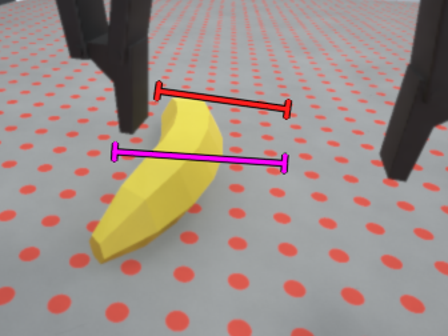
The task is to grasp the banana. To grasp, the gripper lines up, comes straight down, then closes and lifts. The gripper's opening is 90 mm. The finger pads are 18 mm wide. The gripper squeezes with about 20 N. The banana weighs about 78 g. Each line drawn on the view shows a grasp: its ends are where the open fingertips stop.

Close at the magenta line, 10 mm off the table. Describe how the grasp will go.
It's held firmly, and lifts cleanly.
